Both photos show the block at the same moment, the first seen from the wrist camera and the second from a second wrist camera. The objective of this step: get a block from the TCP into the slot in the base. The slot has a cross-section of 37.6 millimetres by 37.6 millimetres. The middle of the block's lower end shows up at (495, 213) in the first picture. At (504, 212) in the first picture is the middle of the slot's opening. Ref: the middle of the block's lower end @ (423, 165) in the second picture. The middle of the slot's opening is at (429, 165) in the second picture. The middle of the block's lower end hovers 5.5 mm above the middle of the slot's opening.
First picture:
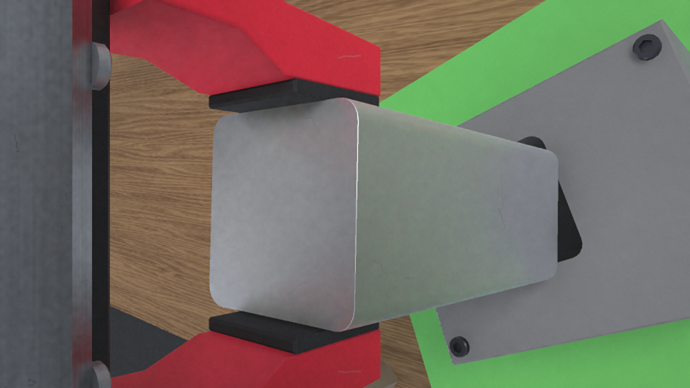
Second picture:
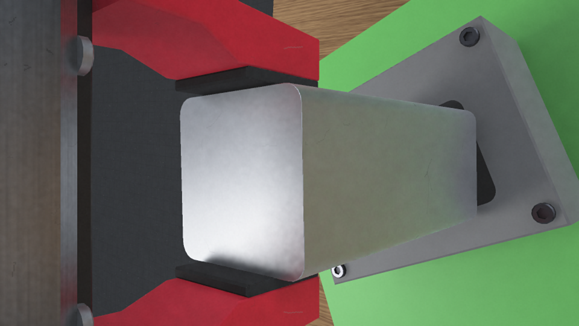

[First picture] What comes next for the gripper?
Turn the block 21 deg anticlockwise, as seen from its back end. Then push it straight in.
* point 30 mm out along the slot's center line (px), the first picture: (455, 215)
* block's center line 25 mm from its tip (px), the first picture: (454, 213)
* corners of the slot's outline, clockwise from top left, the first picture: (435, 179), (539, 131), (587, 253), (472, 287)
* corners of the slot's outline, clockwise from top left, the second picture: (370, 138), (458, 95), (500, 199), (401, 229)
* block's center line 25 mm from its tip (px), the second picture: (388, 168)
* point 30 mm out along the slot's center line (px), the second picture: (388, 166)
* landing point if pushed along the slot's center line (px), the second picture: (429, 165)
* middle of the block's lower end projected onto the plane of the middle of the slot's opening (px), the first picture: (503, 213)
